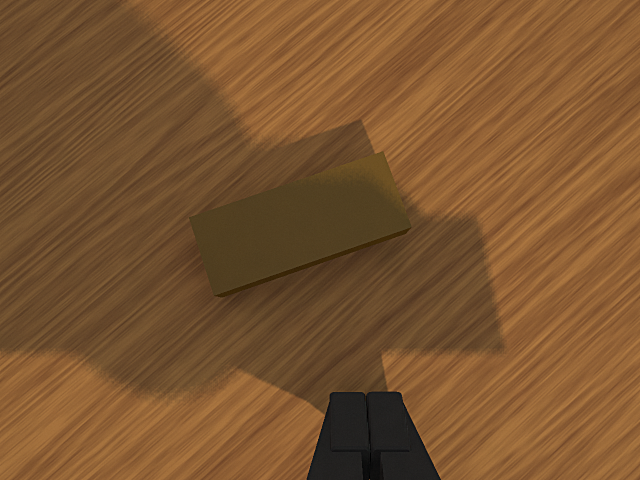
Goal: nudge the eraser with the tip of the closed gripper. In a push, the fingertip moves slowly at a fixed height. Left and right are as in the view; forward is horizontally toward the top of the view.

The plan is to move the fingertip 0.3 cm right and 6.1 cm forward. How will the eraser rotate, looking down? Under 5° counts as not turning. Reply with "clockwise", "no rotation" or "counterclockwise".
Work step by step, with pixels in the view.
The push goes from (364, 411) to (375, 177).
In the view, it goes mostly up.
The center of mass is at (300, 225).
The push's line passes right of the center of mass.
Pushing up, right of the center of mass, turns it counterclockwise.
Answer: counterclockwise

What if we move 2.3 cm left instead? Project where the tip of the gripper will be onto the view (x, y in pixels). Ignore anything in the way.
(275, 411)
